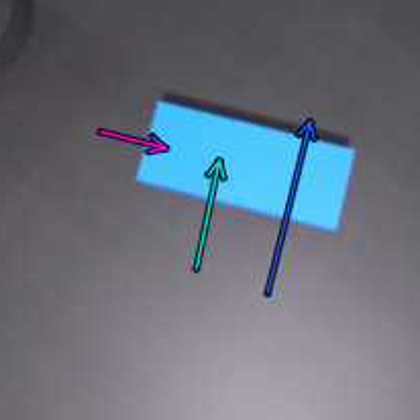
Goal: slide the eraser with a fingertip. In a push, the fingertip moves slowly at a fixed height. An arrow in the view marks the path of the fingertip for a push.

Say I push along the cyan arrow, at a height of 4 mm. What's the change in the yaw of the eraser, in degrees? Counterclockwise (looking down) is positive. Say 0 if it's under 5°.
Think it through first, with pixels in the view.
The push goes from (196, 269) to (219, 160).
In the view, it goes mostly up.
The center of mass is at (246, 167).
The push's line passes left of the center of mass.
Pushing up, left of the center of mass, turns it clockwise.
Answer: -24
